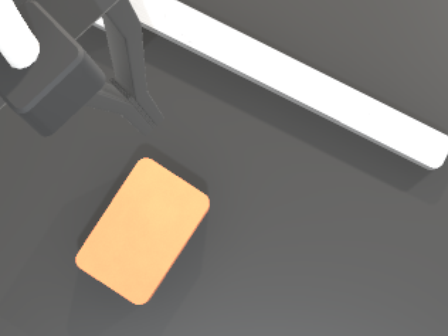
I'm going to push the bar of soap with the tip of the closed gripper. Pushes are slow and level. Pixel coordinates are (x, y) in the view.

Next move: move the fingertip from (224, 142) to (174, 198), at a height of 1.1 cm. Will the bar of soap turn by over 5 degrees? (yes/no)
no
